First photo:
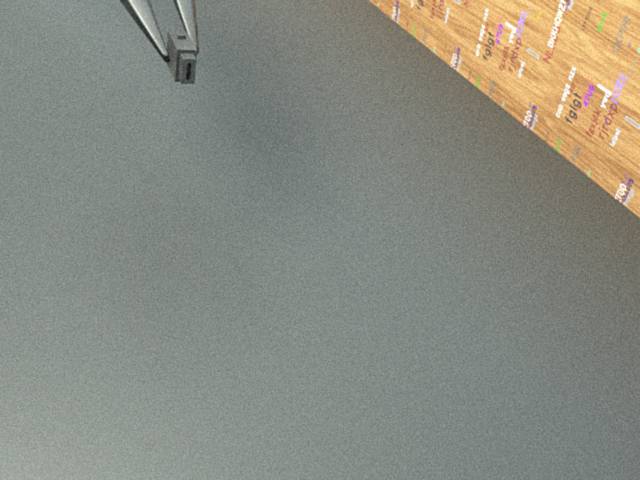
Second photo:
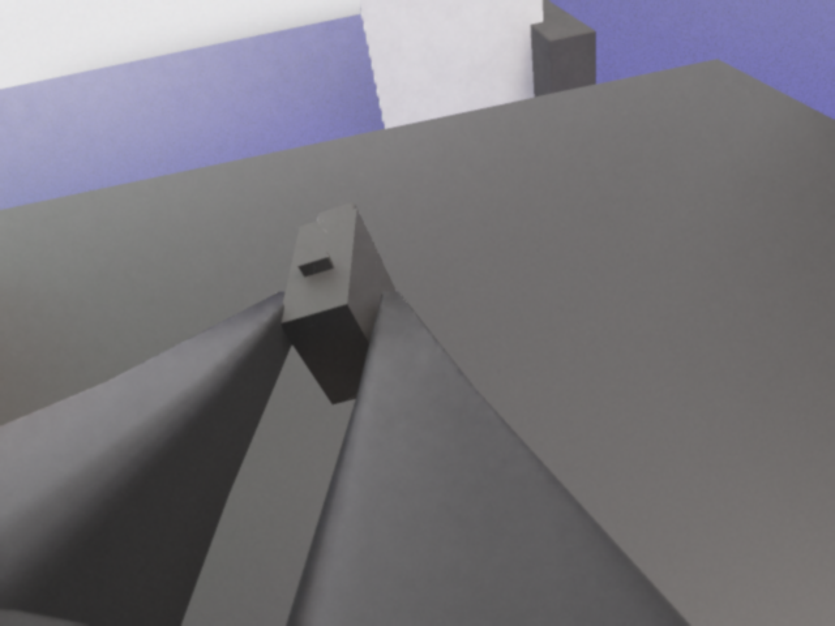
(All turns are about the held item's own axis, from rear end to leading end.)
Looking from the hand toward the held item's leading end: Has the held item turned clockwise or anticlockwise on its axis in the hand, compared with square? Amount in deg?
19 deg anticlockwise
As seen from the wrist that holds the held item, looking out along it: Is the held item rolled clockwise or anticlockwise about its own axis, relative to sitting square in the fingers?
Anticlockwise
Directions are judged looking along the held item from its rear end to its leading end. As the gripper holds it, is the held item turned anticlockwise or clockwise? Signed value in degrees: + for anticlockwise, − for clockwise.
+19
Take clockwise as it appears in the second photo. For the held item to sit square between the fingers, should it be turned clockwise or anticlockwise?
Clockwise
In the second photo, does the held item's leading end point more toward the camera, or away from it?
Away
